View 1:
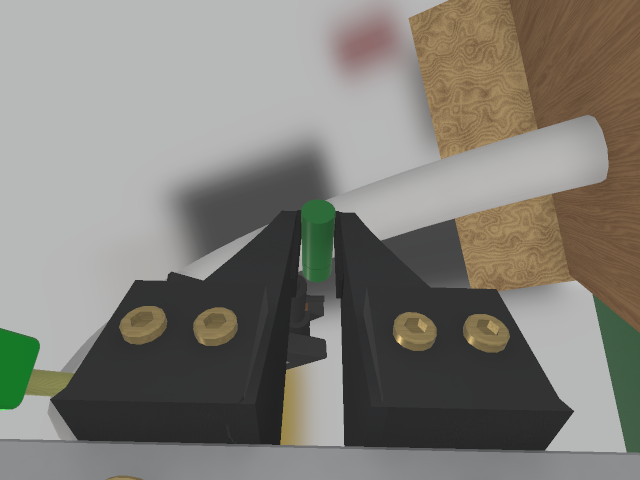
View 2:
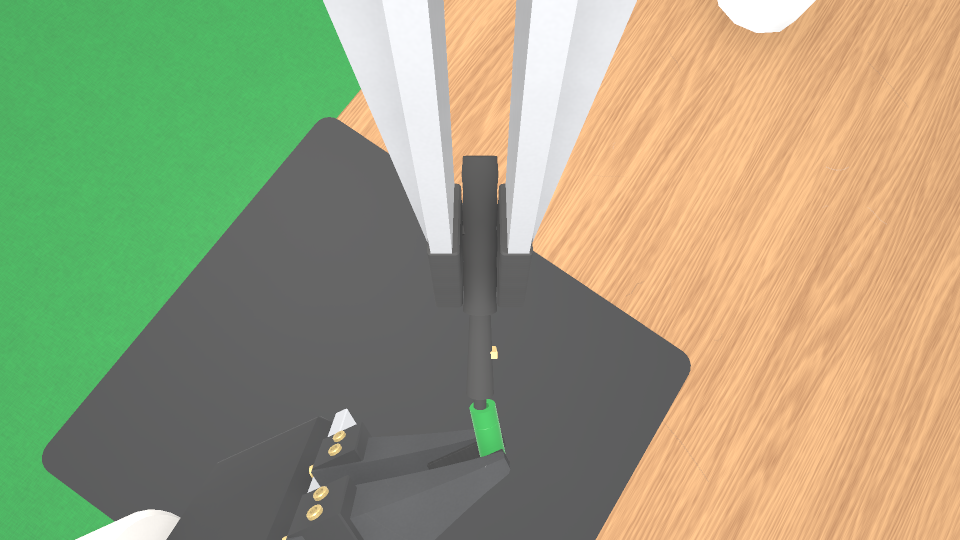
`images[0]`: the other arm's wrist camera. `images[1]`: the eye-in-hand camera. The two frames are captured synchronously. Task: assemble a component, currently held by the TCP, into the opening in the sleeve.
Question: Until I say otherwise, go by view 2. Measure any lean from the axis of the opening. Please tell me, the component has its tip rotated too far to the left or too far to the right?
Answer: Too far to the left.
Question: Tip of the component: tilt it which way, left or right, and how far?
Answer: 11° to the right
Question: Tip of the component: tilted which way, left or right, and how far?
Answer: 11° to the left
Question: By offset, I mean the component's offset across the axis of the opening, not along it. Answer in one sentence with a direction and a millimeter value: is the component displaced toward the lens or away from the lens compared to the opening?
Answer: It is displaced 7 mm toward the lens.
